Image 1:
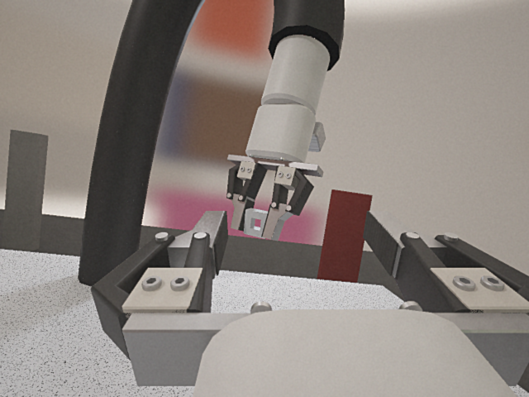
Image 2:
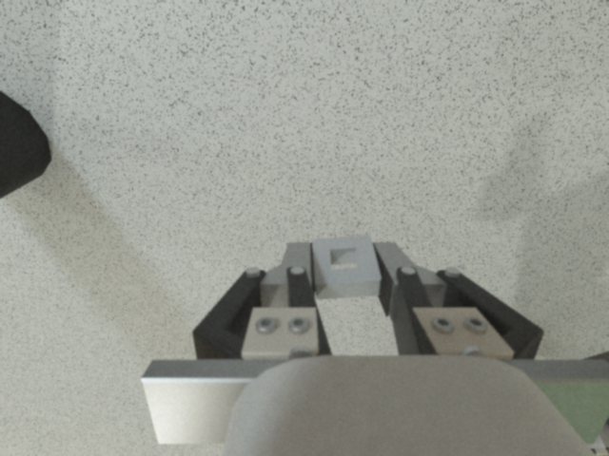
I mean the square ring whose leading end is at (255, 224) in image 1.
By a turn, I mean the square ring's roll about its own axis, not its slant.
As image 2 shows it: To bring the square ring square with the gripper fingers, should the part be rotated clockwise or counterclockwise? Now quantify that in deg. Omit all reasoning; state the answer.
0°

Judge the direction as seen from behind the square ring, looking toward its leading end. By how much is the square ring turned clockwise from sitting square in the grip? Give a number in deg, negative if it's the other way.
0
